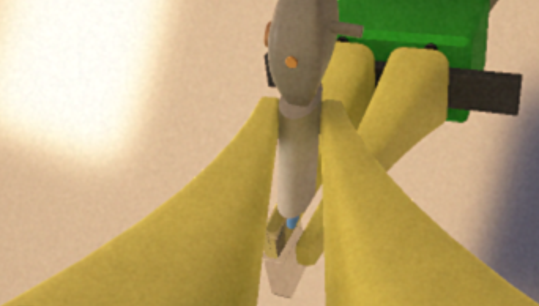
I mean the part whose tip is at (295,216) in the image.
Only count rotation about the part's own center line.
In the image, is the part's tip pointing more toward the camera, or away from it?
Away
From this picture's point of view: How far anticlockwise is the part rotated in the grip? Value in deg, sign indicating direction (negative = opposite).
-14
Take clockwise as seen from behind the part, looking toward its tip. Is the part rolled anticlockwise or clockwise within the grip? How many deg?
14° clockwise
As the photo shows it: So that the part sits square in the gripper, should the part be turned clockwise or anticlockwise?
Anticlockwise
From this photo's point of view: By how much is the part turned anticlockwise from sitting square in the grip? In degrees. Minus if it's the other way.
-14
